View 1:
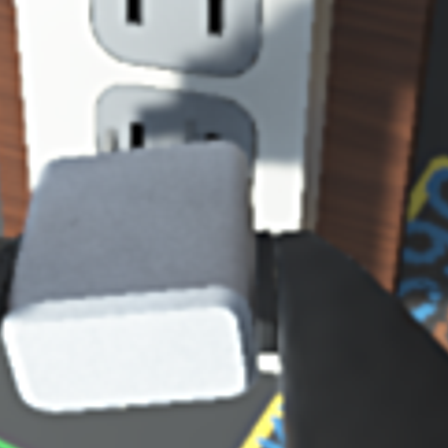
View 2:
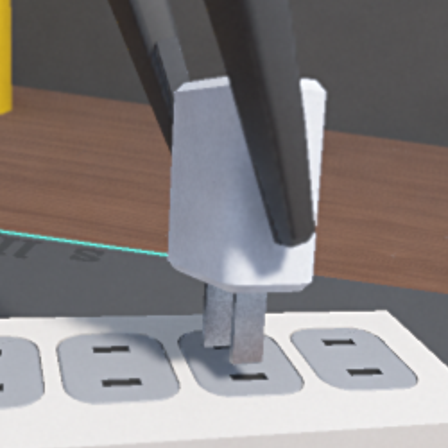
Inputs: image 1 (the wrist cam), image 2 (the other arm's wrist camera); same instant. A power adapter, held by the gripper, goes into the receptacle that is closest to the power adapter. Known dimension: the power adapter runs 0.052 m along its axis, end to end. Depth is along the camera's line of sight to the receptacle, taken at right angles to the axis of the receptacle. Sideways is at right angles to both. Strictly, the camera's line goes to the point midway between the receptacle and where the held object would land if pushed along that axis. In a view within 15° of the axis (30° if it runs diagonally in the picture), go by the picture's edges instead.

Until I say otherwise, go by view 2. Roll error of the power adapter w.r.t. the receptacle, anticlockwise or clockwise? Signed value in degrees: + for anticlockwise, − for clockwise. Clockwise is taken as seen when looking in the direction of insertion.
8

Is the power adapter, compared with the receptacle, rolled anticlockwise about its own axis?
Yes

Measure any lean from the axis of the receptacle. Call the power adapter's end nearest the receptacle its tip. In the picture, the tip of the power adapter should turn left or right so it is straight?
left

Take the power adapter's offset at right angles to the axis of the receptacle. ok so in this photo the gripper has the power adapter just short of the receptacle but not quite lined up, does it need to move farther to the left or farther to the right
farther to the right

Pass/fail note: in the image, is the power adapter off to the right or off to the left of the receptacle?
Off to the left

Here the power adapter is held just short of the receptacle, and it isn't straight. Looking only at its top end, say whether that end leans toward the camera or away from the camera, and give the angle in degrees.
Away from the camera, 13°

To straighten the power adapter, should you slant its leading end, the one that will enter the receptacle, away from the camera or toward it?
away

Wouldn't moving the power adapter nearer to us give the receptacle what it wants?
No

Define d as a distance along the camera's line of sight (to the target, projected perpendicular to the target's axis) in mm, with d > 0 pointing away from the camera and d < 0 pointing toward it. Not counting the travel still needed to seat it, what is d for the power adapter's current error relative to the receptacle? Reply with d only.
-3.5

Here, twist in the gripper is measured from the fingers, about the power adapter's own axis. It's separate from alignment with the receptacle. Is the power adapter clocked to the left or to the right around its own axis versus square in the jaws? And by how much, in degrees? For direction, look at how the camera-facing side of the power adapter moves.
5° right
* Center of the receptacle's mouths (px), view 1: (174, 147)
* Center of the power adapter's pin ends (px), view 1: (153, 139)
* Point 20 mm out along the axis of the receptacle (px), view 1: (137, 216)
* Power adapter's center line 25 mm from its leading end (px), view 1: (144, 233)
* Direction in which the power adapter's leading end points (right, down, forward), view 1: [0.01, -0.59, 0.81]
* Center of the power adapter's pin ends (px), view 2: (230, 354)
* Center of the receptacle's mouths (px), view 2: (238, 360)
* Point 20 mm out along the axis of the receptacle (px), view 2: (251, 268)
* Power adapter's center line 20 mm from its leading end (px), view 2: (236, 253)
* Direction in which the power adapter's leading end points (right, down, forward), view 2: [-0.05, 0.99, 0.15]
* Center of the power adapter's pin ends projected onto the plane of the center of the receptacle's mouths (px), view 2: (229, 367)
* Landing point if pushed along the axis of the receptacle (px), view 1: (158, 129)

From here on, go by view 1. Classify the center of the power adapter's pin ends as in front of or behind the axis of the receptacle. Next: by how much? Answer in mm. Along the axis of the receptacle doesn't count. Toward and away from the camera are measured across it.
1.6 mm in front
